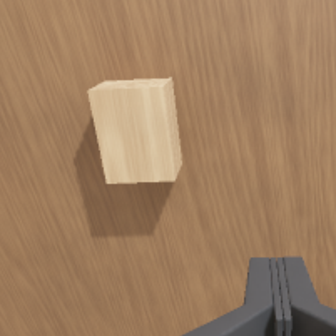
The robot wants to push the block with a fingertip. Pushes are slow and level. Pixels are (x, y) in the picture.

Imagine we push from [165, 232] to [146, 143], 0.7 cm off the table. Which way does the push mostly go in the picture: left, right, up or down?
up

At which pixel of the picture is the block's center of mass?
[139, 130]

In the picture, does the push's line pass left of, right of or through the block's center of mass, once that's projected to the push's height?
Through it

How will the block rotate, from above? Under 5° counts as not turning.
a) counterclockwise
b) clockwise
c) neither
c
